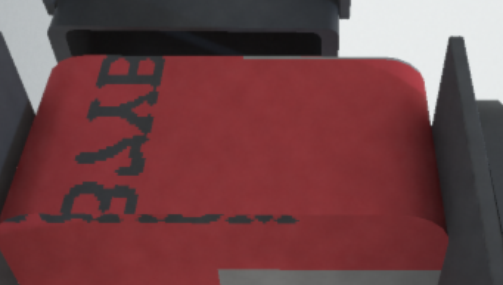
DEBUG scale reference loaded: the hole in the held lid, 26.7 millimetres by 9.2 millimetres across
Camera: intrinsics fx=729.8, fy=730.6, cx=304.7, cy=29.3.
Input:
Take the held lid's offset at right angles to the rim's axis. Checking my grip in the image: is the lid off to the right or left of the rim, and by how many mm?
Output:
Right, 4 mm
